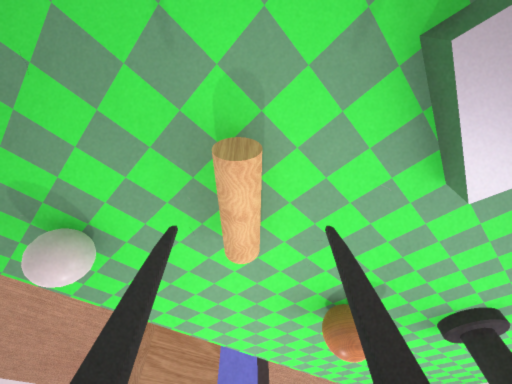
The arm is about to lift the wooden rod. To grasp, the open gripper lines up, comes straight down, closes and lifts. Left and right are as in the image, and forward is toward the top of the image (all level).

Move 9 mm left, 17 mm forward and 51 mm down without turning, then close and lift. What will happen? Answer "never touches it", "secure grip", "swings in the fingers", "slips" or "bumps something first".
secure grip

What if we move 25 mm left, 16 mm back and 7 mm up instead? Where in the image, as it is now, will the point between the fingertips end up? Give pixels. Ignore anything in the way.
[210, 255]
